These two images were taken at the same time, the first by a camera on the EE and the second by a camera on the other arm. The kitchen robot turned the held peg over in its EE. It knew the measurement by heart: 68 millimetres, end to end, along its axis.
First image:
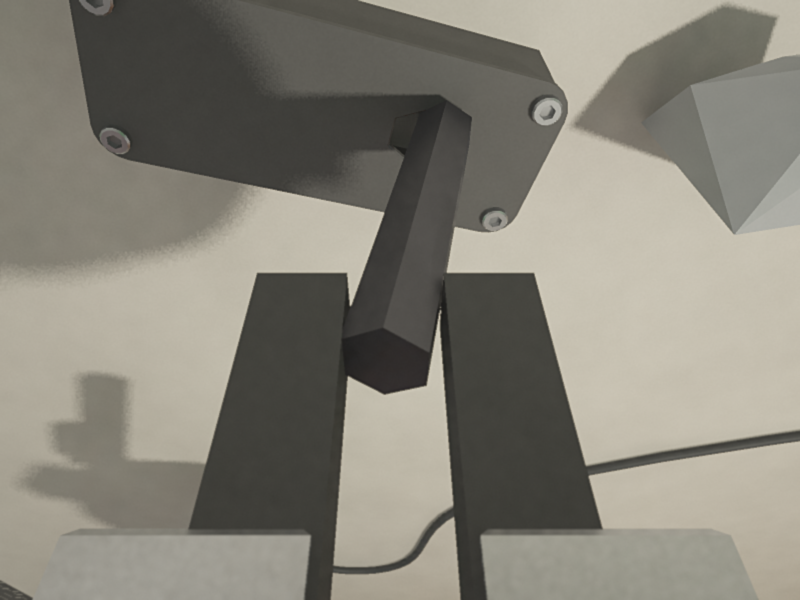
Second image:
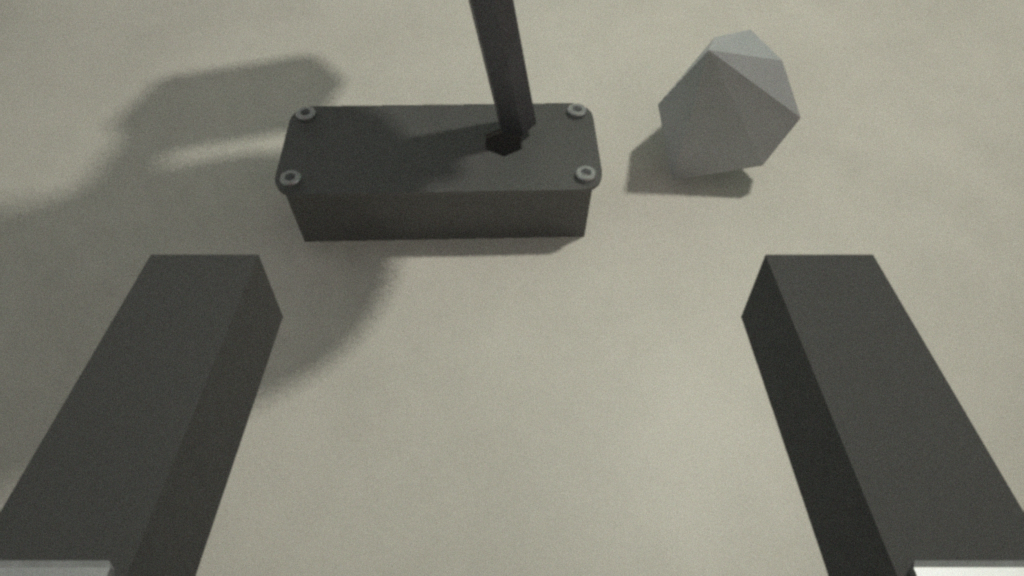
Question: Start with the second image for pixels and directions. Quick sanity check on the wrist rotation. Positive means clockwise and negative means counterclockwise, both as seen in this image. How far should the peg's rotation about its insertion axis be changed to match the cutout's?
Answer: 14°

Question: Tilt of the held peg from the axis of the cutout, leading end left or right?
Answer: right

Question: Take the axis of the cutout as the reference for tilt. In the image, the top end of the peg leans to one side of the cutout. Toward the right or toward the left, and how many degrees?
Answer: Toward the left, 11°

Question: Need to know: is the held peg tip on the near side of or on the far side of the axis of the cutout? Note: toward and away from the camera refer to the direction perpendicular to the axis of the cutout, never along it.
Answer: far side

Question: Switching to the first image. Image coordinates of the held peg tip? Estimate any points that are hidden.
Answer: (444, 129)

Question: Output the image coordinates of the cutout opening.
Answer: (416, 138)

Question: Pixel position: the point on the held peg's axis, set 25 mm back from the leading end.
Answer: (429, 188)

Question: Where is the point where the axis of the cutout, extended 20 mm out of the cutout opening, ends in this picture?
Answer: (419, 188)

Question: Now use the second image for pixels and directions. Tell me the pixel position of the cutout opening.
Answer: (503, 141)

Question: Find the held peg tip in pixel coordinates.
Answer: (517, 122)

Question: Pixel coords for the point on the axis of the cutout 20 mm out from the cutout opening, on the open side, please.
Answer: (503, 91)

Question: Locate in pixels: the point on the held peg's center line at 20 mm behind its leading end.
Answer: (506, 71)

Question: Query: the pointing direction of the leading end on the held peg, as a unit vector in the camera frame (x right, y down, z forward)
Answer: [0.18, 0.57, 0.81]

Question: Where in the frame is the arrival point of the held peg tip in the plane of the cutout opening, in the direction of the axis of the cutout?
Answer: (517, 130)

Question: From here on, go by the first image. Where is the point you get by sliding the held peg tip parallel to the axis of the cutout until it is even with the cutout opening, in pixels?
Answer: (443, 122)

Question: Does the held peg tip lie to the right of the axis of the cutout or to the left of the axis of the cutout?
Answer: right

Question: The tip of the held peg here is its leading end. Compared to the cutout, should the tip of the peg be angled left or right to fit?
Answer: Left.

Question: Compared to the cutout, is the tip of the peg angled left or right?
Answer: Right.
